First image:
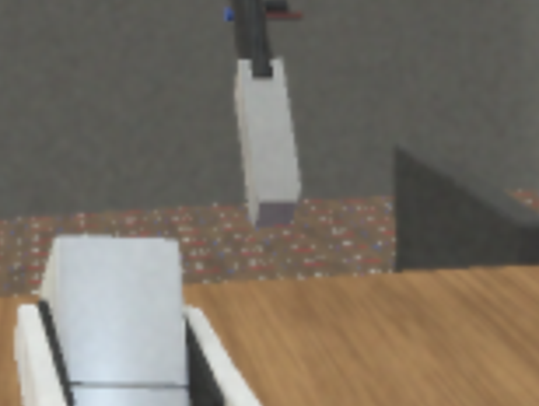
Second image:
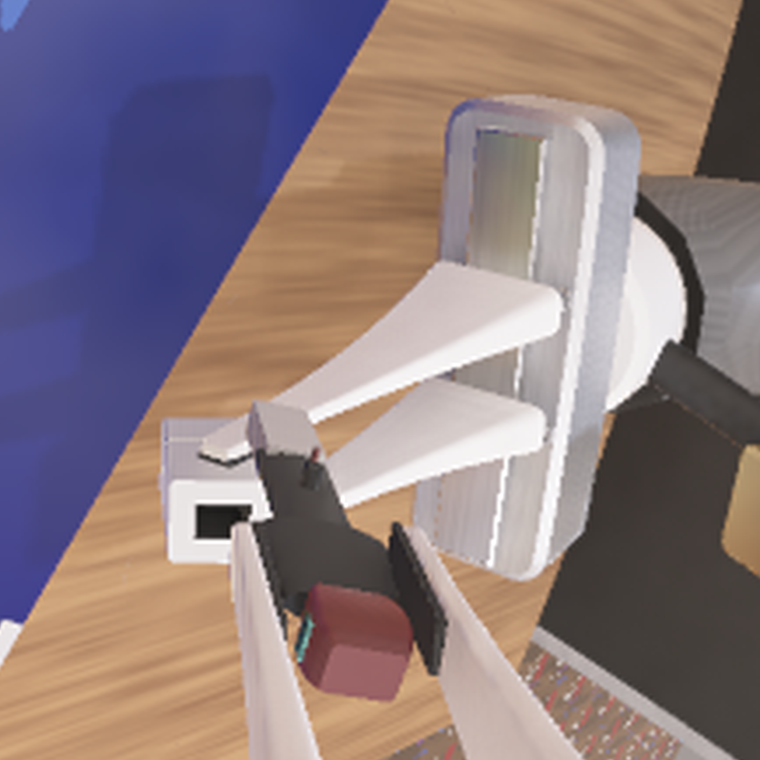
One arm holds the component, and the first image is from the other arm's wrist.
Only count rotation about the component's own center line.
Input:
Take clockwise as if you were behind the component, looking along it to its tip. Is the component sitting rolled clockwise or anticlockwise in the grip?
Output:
Clockwise
